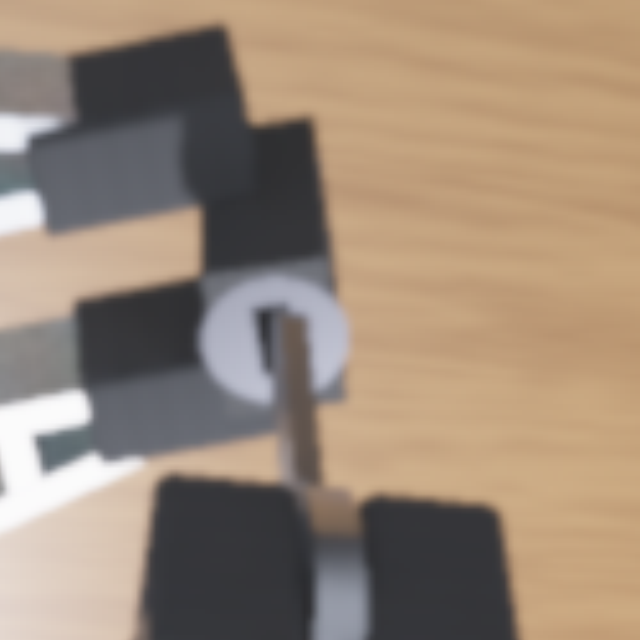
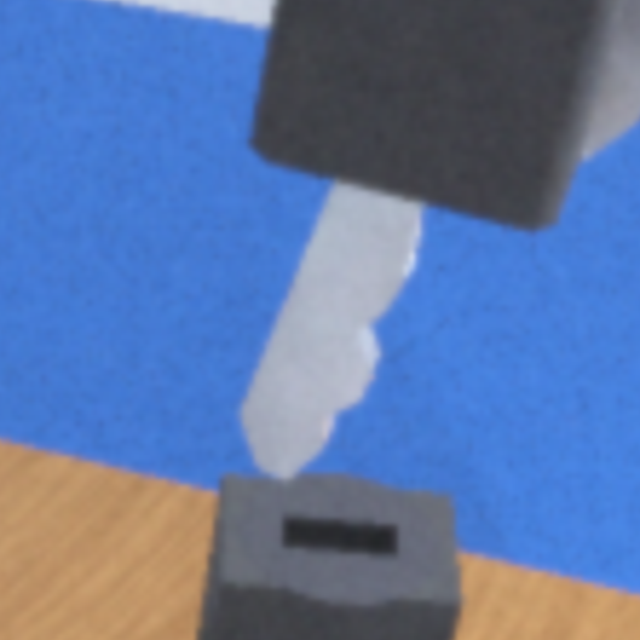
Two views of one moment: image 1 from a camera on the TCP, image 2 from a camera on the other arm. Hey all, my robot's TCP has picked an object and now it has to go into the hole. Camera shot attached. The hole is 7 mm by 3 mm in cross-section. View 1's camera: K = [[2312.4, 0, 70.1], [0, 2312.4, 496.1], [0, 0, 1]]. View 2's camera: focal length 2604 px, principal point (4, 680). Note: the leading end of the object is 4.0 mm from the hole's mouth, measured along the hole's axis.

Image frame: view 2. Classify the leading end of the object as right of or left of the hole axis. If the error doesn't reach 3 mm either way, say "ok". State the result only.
left
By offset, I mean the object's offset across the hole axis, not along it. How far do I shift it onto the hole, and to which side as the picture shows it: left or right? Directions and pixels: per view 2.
4 mm to the right
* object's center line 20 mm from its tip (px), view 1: (302, 501)
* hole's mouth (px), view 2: (339, 536)
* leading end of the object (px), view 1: (285, 319)
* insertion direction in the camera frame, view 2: [-0.06, 0.73, 0.69]
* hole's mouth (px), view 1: (275, 340)
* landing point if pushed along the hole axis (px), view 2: (267, 515)
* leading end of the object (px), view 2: (276, 463)
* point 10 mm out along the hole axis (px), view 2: (366, 403)
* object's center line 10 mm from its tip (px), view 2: (334, 330)
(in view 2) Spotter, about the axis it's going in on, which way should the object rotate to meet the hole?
Counterclockwise
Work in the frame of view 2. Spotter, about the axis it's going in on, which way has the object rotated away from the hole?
Clockwise
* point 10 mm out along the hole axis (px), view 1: (278, 407)
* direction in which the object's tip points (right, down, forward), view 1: [0.00, -0.73, 0.68]
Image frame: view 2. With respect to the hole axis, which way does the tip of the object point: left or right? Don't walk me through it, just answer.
left
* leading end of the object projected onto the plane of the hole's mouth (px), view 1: (284, 294)
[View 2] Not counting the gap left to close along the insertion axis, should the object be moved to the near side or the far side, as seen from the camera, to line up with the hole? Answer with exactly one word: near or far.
near
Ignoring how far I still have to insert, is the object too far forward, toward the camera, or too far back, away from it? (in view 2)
It's too far back.
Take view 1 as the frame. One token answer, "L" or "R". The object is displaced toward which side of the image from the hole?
R
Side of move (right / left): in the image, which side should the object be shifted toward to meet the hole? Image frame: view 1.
Left
